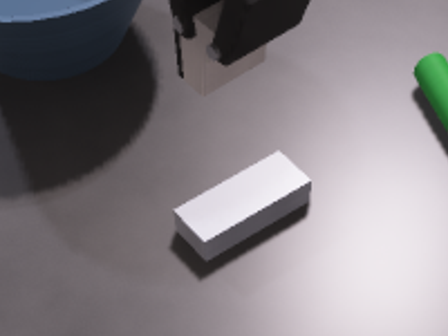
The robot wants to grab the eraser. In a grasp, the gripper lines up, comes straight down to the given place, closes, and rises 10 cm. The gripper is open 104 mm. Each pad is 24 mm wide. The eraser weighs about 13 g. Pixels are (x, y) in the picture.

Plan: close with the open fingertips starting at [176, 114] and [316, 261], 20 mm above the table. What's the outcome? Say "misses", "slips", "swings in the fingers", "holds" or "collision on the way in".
misses
